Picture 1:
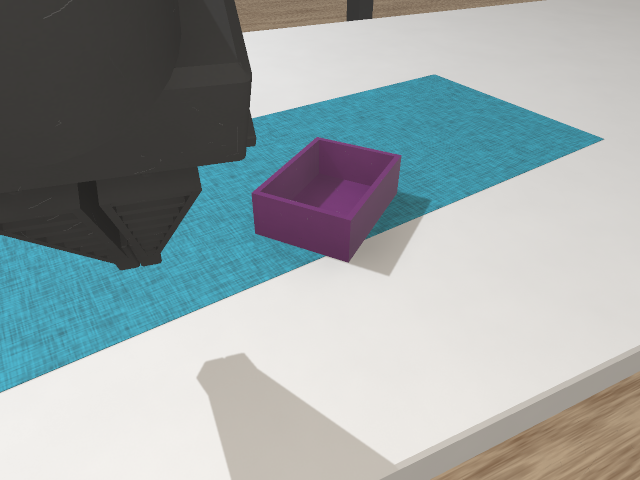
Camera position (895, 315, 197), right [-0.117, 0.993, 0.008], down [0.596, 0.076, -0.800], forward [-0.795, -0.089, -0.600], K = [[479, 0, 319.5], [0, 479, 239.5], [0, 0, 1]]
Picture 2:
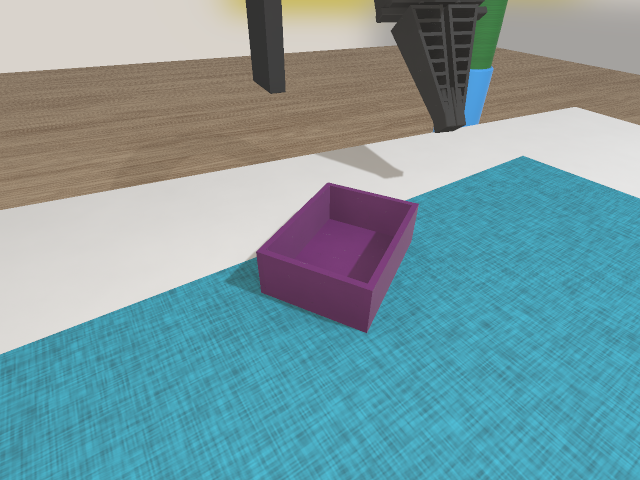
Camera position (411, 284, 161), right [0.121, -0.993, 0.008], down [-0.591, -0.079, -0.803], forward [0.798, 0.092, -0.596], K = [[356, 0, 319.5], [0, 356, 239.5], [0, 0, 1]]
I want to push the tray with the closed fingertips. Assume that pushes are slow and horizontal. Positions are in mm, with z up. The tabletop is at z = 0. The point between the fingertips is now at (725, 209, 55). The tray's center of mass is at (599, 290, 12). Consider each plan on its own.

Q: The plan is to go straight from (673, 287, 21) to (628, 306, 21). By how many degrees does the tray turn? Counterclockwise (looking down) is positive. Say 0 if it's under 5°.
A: 21

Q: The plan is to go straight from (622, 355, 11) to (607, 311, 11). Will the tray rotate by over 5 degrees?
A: No.

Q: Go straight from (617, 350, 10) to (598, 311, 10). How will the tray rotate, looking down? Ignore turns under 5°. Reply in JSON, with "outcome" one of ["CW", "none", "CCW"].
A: {"outcome": "CCW"}

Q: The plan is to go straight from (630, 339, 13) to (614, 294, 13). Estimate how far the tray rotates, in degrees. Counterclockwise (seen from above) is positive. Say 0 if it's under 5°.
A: -23

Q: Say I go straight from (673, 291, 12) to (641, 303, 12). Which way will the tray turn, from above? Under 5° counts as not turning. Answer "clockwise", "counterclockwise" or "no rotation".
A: counterclockwise
